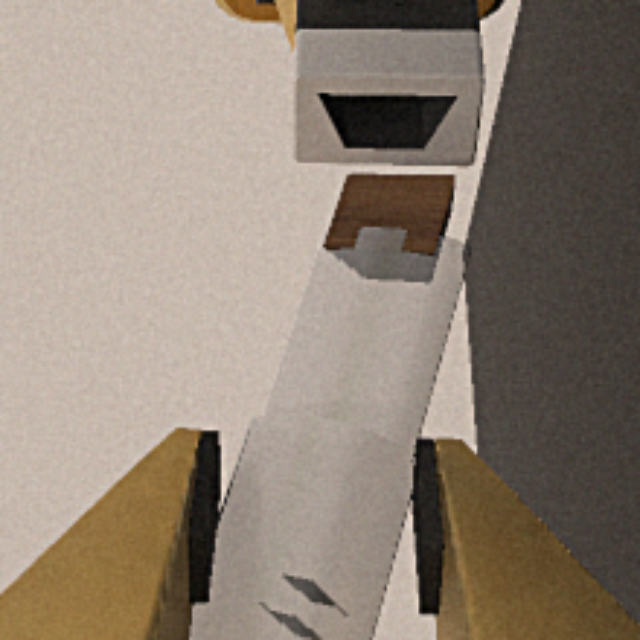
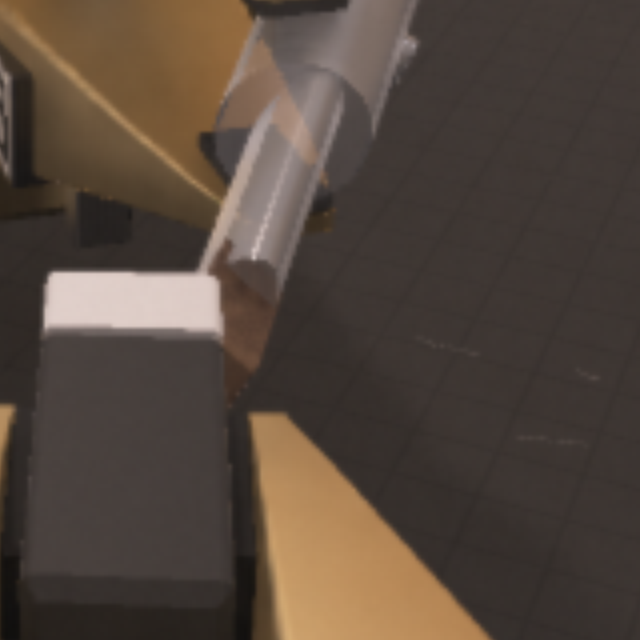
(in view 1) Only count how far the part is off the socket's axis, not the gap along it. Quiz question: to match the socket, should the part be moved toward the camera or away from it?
Toward it

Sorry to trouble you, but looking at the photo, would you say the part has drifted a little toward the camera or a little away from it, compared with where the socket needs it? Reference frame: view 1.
away

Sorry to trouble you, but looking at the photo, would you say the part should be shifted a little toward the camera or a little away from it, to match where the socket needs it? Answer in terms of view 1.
toward

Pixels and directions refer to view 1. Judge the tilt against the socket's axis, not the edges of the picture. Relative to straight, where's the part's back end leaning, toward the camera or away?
It's leaning away from the camera.

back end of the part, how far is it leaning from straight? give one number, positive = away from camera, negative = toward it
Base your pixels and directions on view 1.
+15°

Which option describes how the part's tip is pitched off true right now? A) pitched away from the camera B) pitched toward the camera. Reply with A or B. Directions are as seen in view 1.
B

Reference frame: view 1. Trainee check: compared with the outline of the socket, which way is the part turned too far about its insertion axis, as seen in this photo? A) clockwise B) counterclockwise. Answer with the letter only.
B

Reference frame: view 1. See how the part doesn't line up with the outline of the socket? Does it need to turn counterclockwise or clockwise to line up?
clockwise

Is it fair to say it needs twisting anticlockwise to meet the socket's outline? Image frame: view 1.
No

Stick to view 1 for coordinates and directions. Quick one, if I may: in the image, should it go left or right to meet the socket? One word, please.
left

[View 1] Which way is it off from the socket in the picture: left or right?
Right

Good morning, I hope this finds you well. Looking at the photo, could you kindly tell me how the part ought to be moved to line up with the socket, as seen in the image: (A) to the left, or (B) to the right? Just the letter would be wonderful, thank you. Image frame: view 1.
A

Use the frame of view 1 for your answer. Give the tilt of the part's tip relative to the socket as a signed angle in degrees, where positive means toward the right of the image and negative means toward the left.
+16°

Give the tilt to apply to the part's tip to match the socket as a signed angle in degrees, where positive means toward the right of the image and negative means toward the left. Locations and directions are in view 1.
-16°

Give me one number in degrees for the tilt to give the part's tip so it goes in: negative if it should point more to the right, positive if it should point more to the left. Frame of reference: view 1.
+16°
